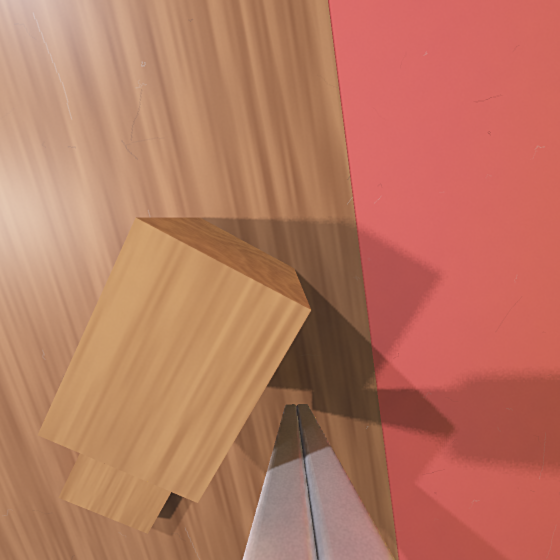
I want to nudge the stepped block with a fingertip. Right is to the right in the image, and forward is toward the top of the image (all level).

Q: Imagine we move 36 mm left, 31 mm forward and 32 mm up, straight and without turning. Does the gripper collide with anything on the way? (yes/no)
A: yes
